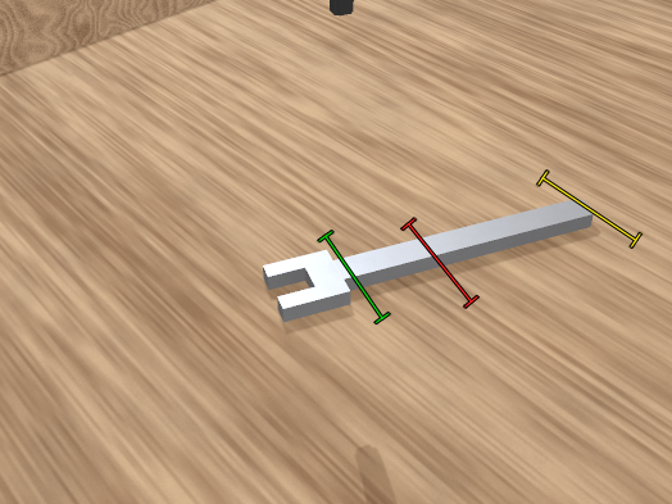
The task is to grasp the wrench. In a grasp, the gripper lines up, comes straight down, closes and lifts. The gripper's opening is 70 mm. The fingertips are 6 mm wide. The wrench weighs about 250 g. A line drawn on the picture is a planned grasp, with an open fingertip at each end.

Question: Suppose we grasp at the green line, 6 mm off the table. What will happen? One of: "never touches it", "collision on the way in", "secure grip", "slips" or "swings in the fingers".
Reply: secure grip
